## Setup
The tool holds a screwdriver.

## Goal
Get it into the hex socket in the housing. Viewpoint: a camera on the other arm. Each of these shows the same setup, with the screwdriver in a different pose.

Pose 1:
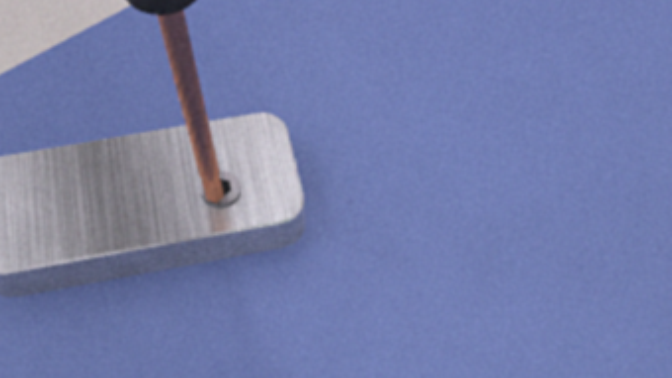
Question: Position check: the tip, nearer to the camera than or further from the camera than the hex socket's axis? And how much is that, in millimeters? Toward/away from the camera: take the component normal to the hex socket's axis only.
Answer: 2.2 mm nearer

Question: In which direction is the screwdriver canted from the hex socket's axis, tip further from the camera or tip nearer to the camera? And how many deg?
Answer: 6° further

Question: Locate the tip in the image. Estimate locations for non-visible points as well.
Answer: (214, 194)

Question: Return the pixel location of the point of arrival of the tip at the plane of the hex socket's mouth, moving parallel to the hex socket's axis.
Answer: (215, 196)

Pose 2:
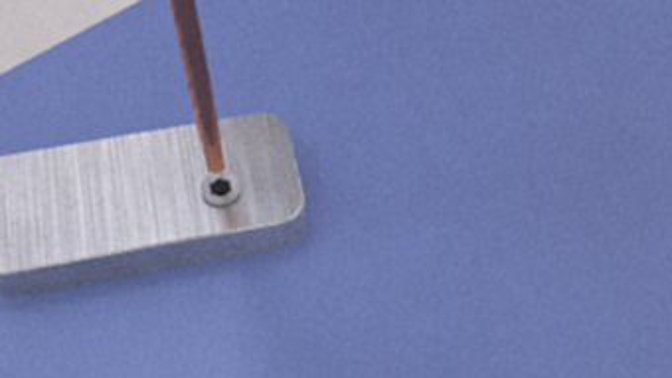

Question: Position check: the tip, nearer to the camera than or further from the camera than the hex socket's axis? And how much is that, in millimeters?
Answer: 0.0 mm

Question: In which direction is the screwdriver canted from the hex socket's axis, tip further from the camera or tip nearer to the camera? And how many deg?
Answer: 0°

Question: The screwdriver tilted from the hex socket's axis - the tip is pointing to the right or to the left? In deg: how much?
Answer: 0°

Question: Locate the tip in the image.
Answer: (216, 166)

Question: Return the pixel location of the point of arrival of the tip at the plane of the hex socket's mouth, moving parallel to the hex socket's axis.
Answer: (220, 187)

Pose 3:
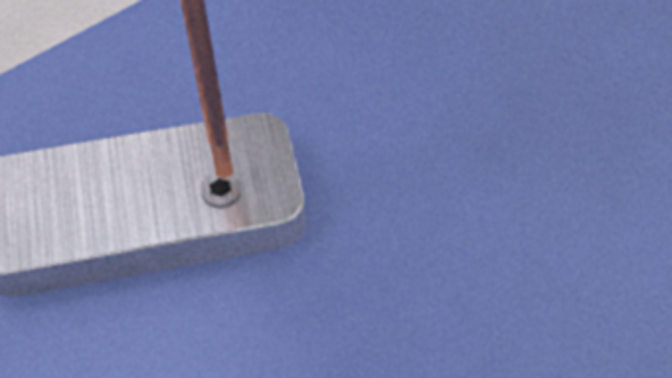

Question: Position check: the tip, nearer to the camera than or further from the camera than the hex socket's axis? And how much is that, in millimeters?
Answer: 1.4 mm further

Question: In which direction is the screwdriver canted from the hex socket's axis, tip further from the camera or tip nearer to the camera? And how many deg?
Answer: 9° nearer

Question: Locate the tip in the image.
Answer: (224, 172)

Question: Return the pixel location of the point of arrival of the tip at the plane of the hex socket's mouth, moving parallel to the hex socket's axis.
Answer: (226, 181)

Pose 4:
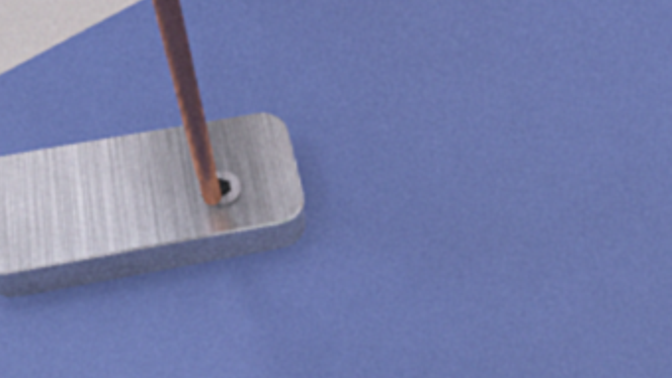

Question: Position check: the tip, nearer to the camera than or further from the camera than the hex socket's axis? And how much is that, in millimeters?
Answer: 2.9 mm nearer

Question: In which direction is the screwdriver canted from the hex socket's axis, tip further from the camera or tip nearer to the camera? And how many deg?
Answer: 2° further

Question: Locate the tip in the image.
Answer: (212, 197)

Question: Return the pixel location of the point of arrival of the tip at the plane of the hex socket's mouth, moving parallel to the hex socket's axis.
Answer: (212, 200)

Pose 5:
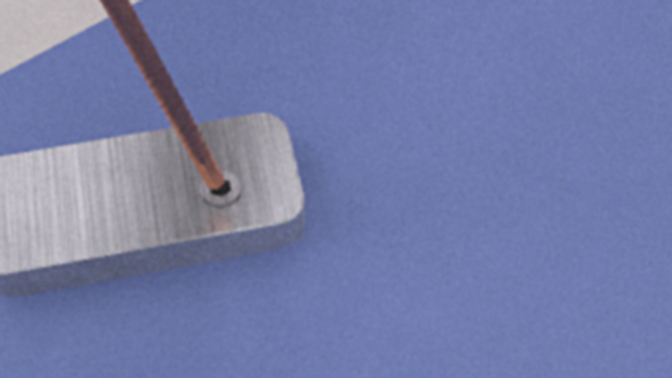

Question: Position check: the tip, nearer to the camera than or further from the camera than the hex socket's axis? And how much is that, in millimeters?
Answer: 1.5 mm nearer

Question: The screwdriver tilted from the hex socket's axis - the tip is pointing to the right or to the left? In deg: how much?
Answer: 11° right

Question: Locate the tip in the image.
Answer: (215, 181)

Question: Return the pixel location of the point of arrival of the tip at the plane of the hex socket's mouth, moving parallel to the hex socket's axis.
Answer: (218, 193)
